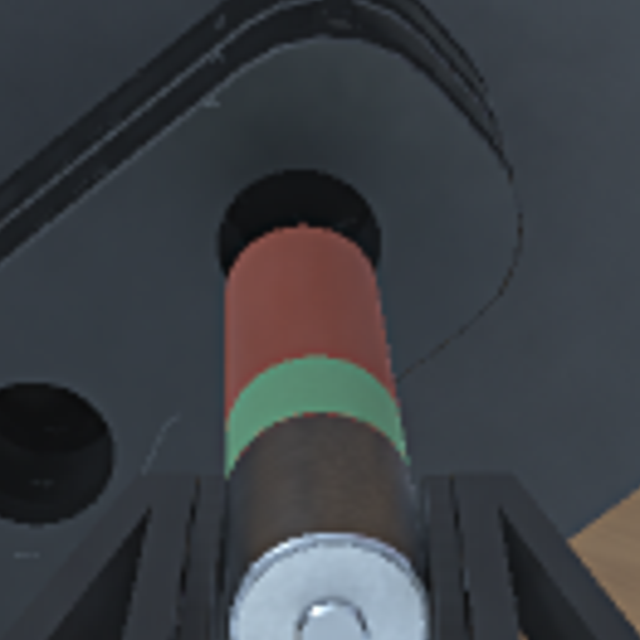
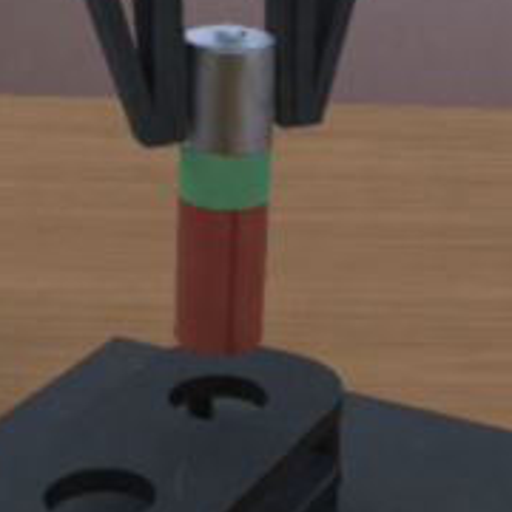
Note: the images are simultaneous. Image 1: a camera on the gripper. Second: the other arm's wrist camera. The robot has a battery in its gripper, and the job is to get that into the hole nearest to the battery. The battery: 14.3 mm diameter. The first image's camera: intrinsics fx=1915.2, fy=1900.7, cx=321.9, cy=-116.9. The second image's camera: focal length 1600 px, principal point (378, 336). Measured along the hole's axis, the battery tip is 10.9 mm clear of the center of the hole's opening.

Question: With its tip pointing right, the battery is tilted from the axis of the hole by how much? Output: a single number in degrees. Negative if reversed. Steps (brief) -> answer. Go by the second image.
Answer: Tip at (218, 337)
50 mm back along its center line: (229, 37)
If it were straight, that would be at (217, 36)
The difference has a component of 12.7 px right
At about 6.75 px/mm, that's 12.7 / 6.75 = 1.9 mm
Its tail end leans asin(1.9 / 50) = 2° that way, so its tip points left
Final answer: -2
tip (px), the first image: (301, 294)
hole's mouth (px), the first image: (299, 245)
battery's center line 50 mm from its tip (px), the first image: (331, 626)
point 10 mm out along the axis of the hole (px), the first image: (300, 289)
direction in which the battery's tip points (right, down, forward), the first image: [-0.05, -0.25, 0.97]
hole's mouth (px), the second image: (217, 396)
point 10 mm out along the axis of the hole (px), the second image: (217, 342)
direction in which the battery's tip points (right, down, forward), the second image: [-0.08, 0.90, 0.43]
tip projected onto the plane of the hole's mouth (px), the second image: (218, 396)
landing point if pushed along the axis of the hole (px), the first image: (300, 245)
